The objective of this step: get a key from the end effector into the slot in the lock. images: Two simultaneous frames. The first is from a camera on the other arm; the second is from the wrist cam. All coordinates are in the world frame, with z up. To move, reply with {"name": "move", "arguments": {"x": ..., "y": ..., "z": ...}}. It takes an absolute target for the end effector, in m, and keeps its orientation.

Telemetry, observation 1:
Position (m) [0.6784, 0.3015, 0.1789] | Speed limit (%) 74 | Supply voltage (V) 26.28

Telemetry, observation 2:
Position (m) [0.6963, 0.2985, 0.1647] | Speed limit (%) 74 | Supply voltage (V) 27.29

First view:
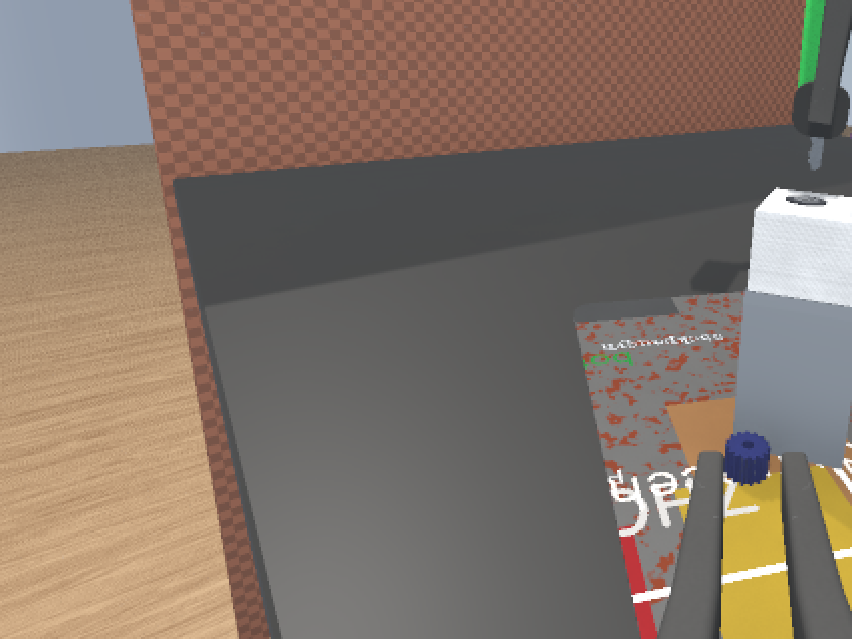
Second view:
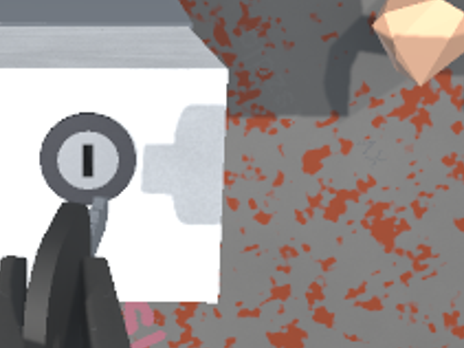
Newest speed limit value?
74%
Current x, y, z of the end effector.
[0.6963, 0.2985, 0.1647]
